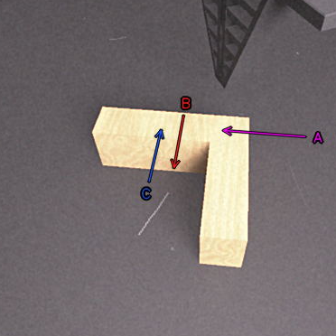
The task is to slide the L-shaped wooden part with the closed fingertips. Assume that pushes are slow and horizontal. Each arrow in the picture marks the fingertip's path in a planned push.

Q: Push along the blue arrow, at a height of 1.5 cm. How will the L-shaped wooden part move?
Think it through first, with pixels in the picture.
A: The push goes from (149, 181) to (161, 130).
In the picture, it goes mostly up.
The center of mass is at (192, 164).
The push's line passes left of the center of mass.
Pushing up, left of the center of mass, turns it clockwise.
Answer: It slides, and turns clockwise by about 30° (seen from above).
